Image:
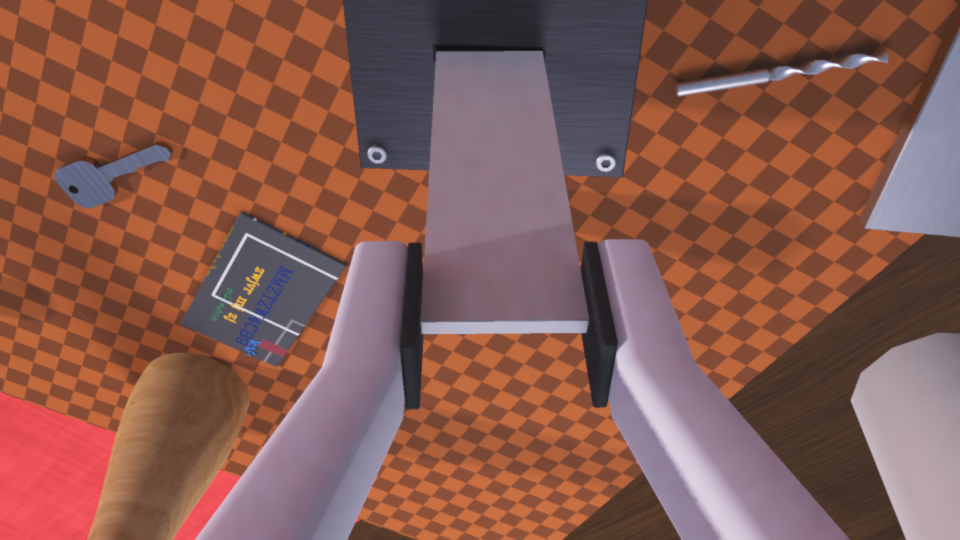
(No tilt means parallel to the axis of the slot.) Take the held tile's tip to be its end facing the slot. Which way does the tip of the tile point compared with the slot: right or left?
Left
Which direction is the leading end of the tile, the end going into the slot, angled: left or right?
left
